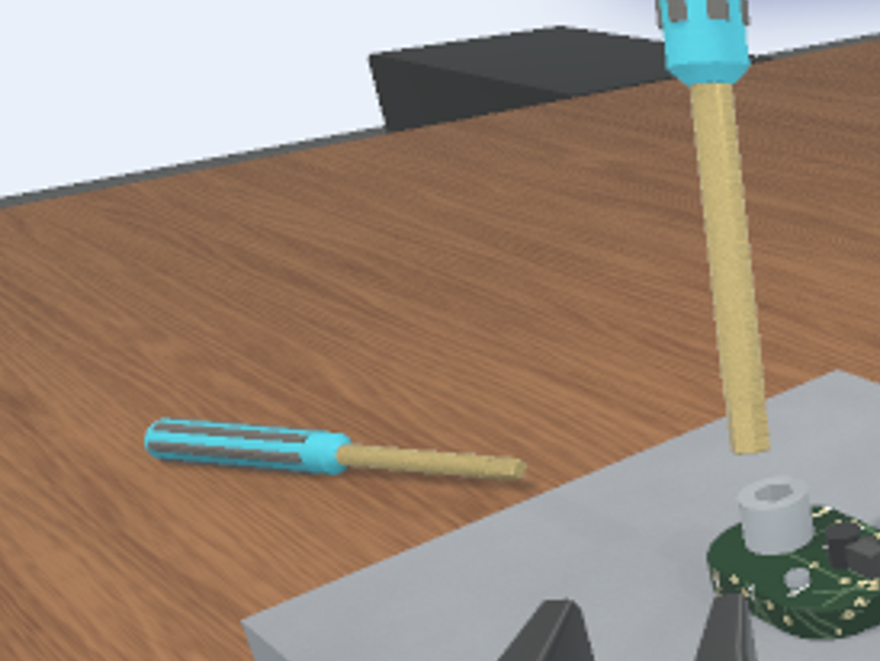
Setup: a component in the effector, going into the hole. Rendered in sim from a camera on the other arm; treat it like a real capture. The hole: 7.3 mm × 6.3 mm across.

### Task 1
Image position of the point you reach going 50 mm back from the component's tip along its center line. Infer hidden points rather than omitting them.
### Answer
[719, 168]
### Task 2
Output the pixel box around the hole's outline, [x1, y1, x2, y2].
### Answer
[754, 484, 791, 501]
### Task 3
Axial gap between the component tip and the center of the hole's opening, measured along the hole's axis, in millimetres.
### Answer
10 mm
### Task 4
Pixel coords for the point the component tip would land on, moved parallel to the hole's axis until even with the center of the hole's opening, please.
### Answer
[758, 499]
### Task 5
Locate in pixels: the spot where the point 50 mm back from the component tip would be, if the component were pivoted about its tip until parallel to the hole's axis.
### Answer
[706, 177]
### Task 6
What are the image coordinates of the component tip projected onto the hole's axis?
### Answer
[765, 445]
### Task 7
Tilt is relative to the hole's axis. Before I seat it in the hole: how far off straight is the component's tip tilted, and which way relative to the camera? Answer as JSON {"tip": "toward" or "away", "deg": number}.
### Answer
{"tip": "toward", "deg": 18.4}
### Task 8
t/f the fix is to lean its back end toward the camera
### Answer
true
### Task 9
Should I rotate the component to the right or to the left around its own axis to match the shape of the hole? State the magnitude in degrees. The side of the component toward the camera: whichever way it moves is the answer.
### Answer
Hard to tell from this view: somewhere between 23.0° left and 14.0° right. A closer look or another angle would help.
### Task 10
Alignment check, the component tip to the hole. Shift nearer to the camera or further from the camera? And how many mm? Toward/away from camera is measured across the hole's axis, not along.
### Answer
further, 2 mm
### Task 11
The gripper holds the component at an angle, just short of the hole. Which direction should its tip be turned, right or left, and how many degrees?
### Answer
Right, 2.7 degrees
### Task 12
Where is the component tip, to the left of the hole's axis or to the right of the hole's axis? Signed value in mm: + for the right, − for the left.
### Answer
-3
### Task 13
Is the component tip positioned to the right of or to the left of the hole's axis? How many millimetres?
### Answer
left, 3 mm
